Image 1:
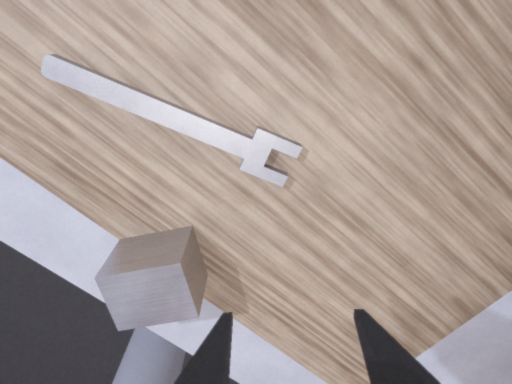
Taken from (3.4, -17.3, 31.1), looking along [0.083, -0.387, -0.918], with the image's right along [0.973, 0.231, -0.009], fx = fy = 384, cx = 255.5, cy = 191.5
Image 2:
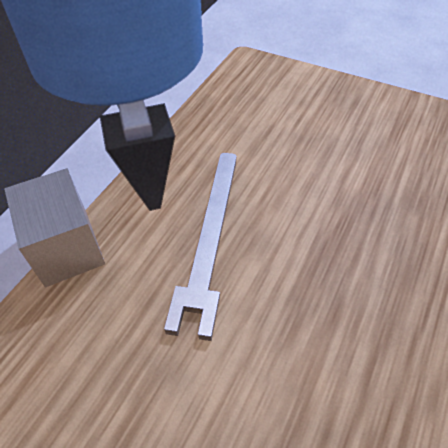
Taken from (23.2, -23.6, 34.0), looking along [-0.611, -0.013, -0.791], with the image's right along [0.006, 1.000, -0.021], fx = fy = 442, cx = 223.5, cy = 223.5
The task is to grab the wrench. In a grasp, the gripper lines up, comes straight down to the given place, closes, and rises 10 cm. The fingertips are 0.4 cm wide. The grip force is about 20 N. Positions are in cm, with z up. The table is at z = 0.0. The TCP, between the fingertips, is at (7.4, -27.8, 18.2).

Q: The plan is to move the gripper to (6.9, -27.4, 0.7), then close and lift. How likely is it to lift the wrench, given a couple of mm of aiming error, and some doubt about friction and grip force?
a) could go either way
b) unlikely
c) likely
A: a
